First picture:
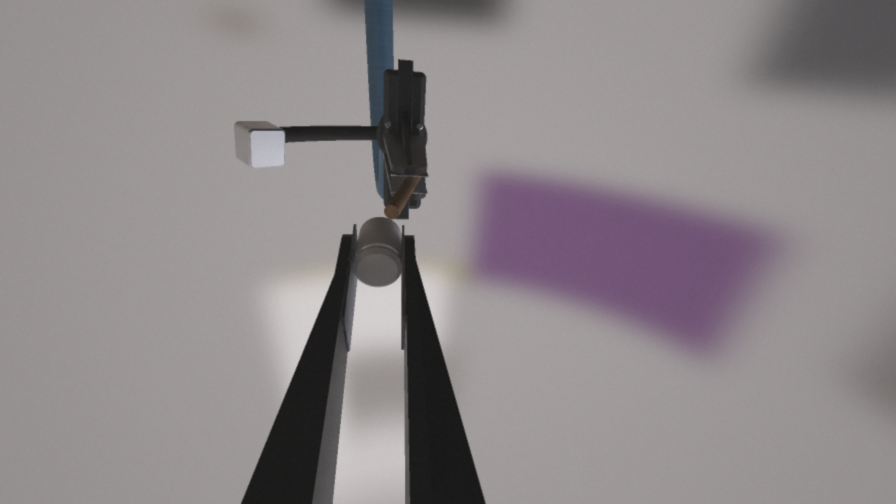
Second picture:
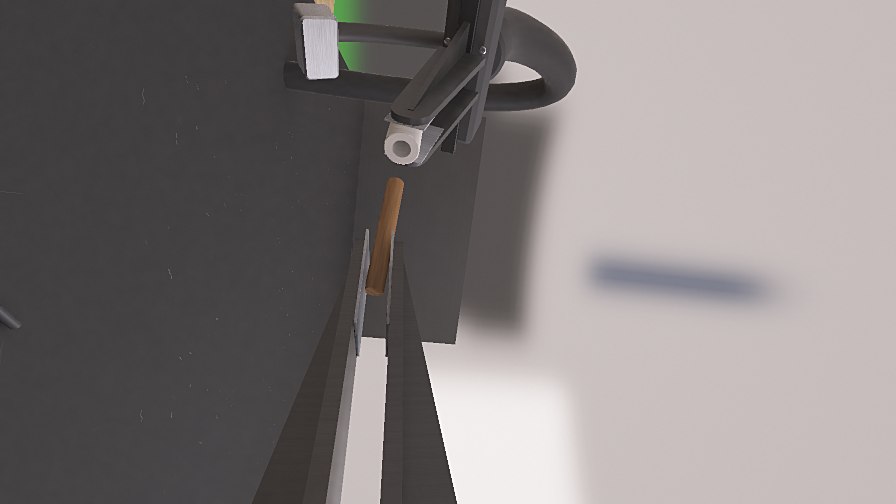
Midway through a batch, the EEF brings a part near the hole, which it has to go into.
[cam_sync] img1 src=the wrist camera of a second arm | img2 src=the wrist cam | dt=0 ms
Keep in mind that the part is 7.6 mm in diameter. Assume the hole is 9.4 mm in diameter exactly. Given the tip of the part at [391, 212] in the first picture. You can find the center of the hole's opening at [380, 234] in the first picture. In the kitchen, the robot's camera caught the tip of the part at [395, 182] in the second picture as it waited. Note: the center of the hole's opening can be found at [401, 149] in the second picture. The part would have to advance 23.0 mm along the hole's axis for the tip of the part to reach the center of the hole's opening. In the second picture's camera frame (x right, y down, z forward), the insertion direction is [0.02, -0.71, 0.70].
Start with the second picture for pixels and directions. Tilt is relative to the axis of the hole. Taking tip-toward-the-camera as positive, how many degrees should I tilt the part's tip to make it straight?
-15 degrees
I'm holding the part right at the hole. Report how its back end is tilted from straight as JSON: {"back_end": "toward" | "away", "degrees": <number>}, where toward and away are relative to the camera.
{"back_end": "away", "degrees": 15}
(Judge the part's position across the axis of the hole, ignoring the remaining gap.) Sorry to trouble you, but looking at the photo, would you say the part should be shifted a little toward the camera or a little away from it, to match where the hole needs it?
toward
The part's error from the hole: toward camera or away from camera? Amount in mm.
Away from camera, 4 mm.
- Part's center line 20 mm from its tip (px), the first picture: [401, 196]
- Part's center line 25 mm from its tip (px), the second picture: [386, 228]
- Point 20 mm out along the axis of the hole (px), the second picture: [396, 171]
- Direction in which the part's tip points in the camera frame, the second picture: [0.08, -0.86, 0.50]
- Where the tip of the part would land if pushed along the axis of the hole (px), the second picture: [401, 156]
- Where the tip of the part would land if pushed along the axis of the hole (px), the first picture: [390, 235]
